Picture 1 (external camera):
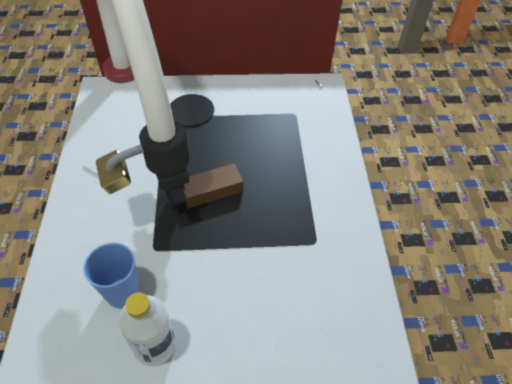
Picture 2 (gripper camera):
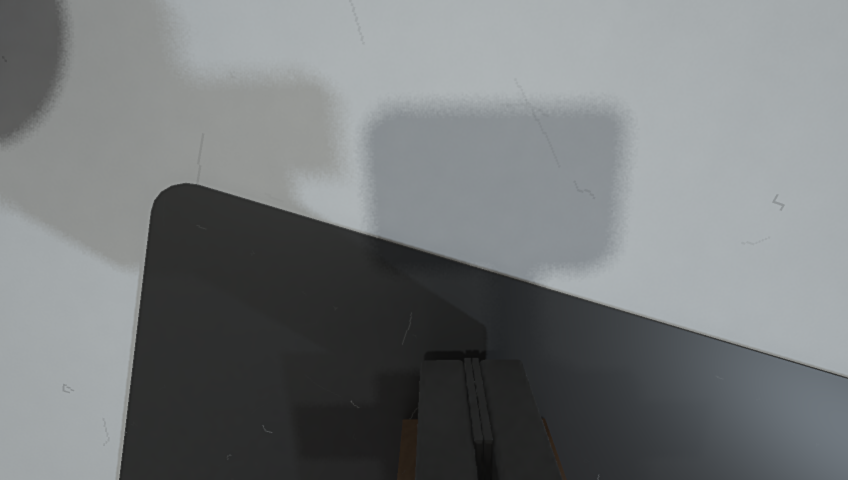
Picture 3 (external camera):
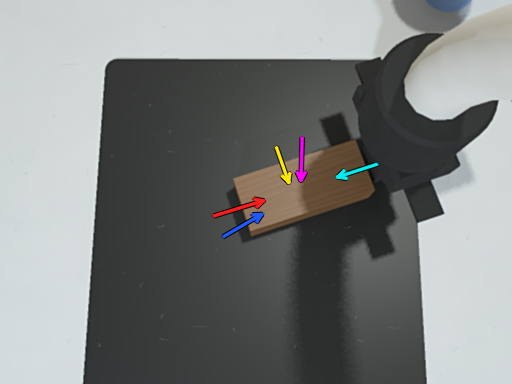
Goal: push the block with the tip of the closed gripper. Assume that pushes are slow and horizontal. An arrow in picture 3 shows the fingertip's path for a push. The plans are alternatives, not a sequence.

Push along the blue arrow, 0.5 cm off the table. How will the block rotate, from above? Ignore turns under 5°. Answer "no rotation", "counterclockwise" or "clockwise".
no rotation

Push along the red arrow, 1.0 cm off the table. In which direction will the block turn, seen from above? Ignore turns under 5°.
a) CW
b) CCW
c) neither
c
